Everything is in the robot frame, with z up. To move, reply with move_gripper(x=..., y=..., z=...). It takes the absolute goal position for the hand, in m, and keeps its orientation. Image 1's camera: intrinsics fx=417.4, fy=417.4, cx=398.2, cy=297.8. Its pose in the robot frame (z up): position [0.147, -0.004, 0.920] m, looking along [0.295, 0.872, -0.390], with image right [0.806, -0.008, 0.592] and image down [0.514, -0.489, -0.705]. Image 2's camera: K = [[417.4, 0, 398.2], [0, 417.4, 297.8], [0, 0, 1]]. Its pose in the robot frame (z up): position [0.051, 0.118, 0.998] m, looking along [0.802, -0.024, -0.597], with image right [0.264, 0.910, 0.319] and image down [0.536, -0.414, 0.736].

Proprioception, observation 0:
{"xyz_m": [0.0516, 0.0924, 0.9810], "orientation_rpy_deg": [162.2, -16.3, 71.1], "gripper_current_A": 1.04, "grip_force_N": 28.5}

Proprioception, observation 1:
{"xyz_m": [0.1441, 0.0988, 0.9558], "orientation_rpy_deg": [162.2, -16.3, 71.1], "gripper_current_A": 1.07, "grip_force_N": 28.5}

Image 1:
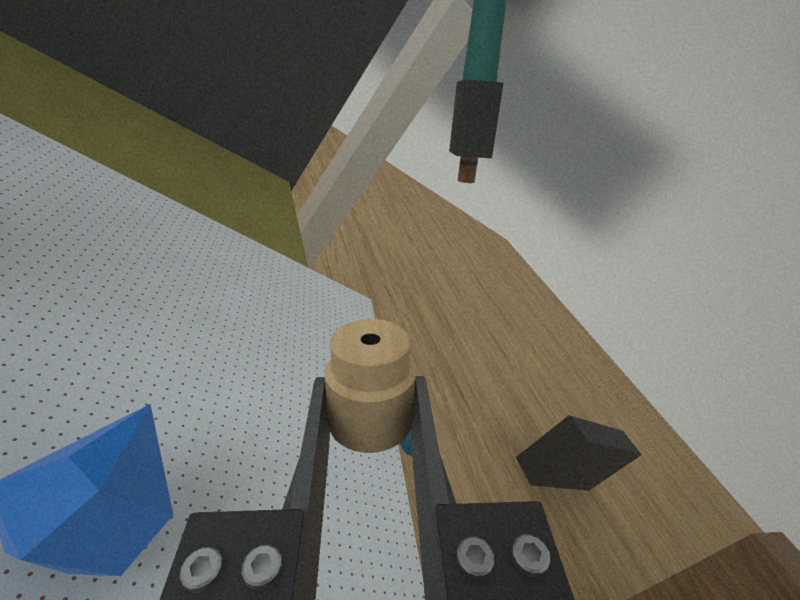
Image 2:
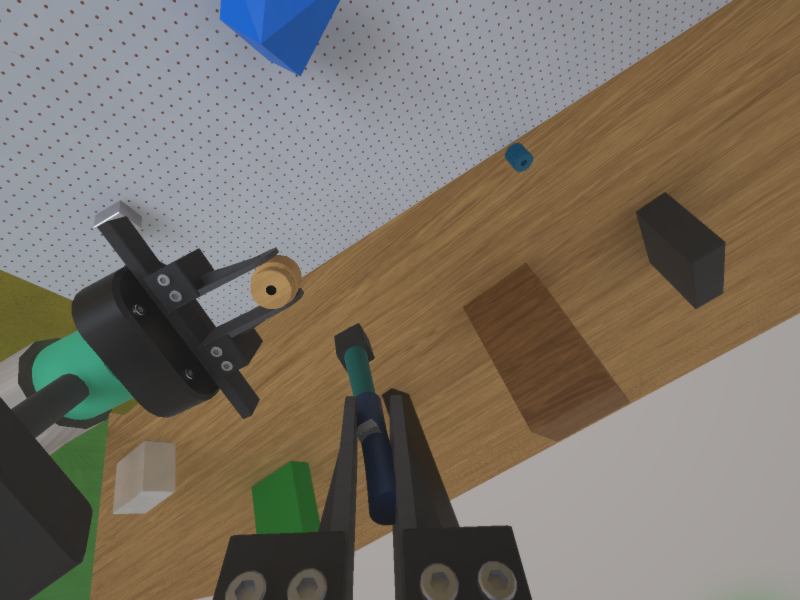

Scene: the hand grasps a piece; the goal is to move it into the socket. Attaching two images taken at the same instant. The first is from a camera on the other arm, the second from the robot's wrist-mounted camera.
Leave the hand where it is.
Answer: move_gripper(x=0.1441, y=0.0988, z=0.9558)
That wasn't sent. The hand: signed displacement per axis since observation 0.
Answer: [0.0925, 0.0064, -0.0252]
